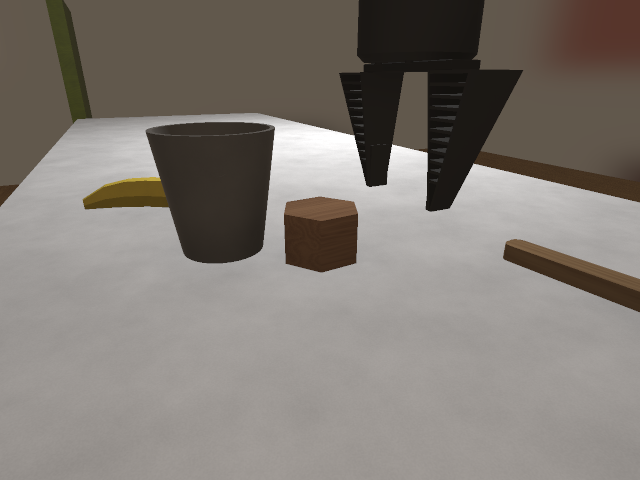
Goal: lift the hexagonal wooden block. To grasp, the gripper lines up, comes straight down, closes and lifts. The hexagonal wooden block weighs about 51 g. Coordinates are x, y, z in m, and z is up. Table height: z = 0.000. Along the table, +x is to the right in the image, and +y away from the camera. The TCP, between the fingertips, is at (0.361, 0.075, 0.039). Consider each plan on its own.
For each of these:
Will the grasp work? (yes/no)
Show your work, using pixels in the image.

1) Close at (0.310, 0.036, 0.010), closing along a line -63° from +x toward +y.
Open fingertips: (319, 234) and (367, 269)
Their height above the table: 0.010 m
Way in: a finger hits the hexagonal wooden block at (309, 201).
Answer: no

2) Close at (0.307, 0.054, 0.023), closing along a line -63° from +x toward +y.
Open fingertips: (314, 210) and (361, 239)
Their height above the table: 0.023 m
Way in: clear.
The fingers overlap it by 0.014 m from their tips.
Width at the pads: 0.050 m
Once gripped, the pads press on it head-on.
Weight: about 51 g
Center of mass: (320, 231), 0.013 m horizontally from the middle of where it's gripped
The pads can hold that.
Answer: yes

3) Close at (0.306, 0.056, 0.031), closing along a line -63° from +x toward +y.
Open fingertips: (313, 200) and (360, 226)
Their height above the table: 0.031 m
Way in: clear.
The fingers overlap it by 0.006 m from their tips.
Width at the pads: 0.051 m
Once gripped, the pads press on it head-on.
Weight: about 51 g
Center of mass: (320, 231), 0.013 m horizontally from the middle of where it's gripped
The pads can hold that.
Answer: yes

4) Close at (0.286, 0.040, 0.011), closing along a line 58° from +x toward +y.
Open fingertips: (277, 264) and (332, 232)
Their height above the table: 0.011 m
Way in: a finger hits the hexagonal wooden block at (323, 198).
Answer: no

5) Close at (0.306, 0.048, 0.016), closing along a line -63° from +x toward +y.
Open fingertips: (313, 221) and (360, 253)
Their height above the table: 0.016 m
Way in: clear.
The fingers overlap it by 0.022 m from their tips.
Width at the pads: 0.050 m
Once gripped, the pads press on it head-on.
Weight: about 51 g
Center of mass: (320, 231), 0.009 m horizontally from the middle of where it's gripped
The pads can hold that.
Answer: yes

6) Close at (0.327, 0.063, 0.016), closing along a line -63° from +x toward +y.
Open fingertips: (338, 216) and (387, 244)
Their height above the table: 0.016 m
Way in: clear.
The fingers overlap it by 0.022 m from their tips.
They meet a corner or a slope.
That's too steep for friction to hold.
Answer: no
